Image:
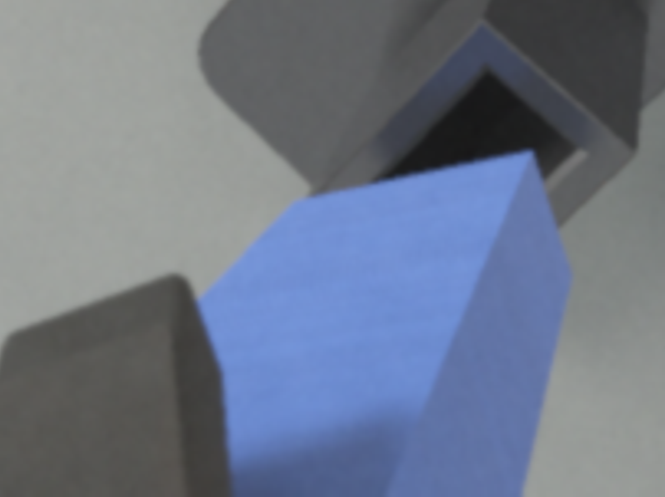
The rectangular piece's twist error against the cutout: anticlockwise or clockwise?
The twist error is clockwise.
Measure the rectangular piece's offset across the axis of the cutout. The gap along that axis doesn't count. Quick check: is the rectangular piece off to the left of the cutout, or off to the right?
It's off to the left.
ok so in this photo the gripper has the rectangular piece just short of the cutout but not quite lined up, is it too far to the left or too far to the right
too far to the left
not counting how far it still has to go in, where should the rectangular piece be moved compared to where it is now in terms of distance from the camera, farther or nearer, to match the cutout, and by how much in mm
farther, 0.8 mm
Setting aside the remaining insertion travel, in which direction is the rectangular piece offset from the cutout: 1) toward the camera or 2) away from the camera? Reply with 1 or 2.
1
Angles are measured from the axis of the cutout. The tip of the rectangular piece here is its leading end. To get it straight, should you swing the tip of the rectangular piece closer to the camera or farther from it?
closer
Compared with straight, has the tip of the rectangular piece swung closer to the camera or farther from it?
farther
